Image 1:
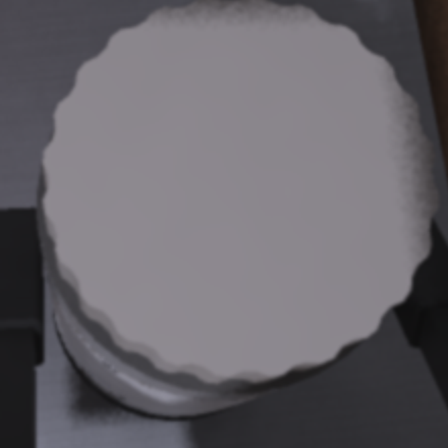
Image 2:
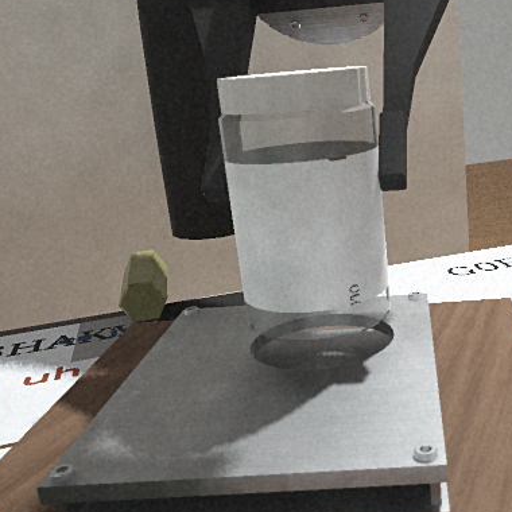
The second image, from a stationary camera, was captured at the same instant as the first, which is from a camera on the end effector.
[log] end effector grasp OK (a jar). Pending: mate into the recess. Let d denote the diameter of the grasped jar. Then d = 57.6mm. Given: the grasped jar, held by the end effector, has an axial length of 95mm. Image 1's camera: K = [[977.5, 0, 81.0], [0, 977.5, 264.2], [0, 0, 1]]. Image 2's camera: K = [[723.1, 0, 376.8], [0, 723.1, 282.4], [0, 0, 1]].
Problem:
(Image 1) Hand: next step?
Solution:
It's lined up and straight, so guide it straight in.
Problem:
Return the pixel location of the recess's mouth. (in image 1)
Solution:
(172, 299)
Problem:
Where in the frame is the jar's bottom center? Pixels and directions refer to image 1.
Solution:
(175, 291)
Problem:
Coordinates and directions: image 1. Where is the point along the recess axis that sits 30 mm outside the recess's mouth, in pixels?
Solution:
(185, 277)
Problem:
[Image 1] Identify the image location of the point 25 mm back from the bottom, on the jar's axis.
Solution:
(187, 272)
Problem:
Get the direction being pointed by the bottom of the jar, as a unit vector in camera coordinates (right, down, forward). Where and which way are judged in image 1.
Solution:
[0.00, 0.19, 0.98]
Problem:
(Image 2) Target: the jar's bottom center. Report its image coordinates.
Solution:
(320, 316)
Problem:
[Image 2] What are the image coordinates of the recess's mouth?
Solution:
(322, 339)
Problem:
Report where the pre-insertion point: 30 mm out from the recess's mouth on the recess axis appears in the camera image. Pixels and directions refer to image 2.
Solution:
(314, 269)
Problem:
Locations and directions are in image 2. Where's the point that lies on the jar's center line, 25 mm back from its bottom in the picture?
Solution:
(313, 257)
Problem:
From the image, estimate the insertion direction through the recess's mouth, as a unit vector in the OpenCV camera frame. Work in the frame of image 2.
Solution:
[0.08, 0.95, 0.30]
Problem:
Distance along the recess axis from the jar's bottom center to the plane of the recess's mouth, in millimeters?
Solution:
10 mm
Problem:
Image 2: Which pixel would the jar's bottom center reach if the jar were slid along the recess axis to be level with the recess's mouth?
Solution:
(322, 339)
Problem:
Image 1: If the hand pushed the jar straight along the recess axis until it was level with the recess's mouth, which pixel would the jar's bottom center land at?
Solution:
(171, 298)
